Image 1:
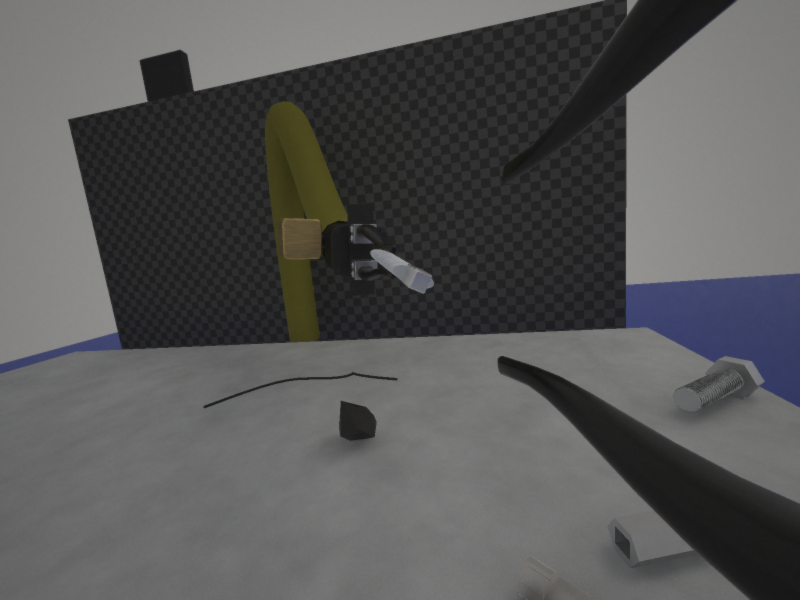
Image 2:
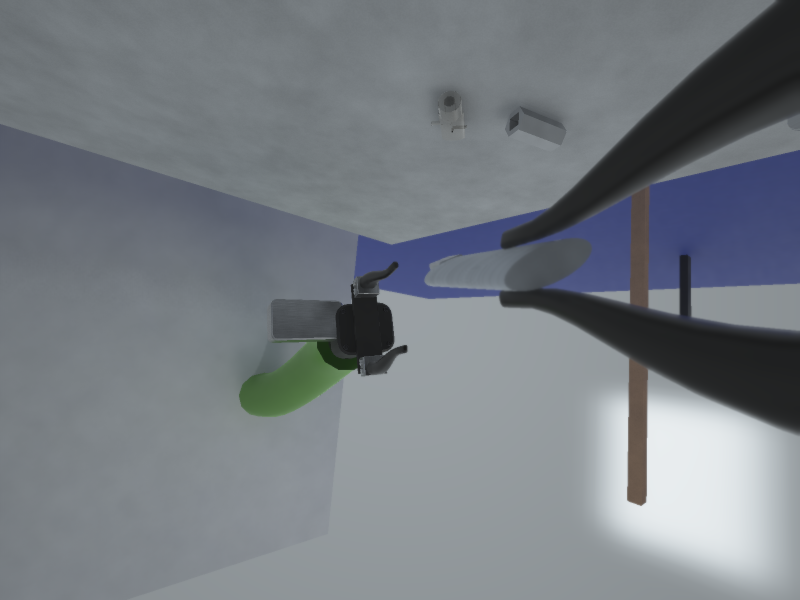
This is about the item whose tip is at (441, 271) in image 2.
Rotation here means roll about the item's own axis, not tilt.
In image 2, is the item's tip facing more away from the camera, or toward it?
away

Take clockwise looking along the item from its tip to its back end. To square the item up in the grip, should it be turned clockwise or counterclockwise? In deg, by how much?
counterclockwise, 24 deg
